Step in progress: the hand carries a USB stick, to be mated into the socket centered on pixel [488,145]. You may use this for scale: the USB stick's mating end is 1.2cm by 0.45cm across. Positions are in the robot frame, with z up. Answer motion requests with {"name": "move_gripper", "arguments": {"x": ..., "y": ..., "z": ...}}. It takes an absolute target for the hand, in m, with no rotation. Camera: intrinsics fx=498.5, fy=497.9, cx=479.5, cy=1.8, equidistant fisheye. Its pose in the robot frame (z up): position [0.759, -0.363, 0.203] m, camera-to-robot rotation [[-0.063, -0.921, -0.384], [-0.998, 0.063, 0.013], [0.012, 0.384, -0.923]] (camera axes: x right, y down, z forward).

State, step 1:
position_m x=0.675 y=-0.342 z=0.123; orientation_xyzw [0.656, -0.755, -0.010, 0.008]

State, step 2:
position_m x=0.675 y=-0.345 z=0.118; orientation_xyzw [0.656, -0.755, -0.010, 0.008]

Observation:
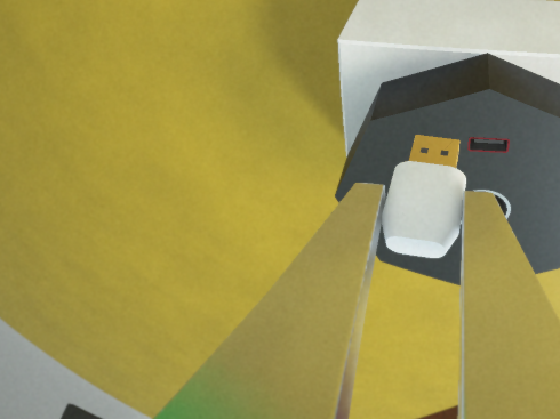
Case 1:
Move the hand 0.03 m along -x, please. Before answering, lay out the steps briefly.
Now at x=0.675 y=-0.345 z=0.118
Move by x=-0.030 y=0.000 z=0.000
x: 0.675 - 0.030 = 0.645
y: -0.345 + 0.000 = -0.345
z: 0.118 + 0.000 = 0.118
Answer: {"name": "move_gripper", "arguments": {"x": 0.645, "y": -0.345, "z": 0.118}}
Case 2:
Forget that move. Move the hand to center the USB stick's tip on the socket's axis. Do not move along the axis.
{"name": "move_gripper", "arguments": {"x": 0.656, "y": -0.358, "z": 0.118}}
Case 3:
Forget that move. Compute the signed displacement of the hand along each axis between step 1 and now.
x=0.000 y=-0.003 z=-0.005
